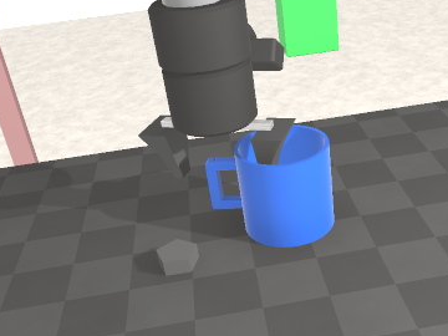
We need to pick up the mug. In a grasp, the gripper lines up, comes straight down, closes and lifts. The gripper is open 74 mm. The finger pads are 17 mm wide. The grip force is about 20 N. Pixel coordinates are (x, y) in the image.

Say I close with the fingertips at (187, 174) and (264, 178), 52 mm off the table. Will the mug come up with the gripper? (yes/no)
yes
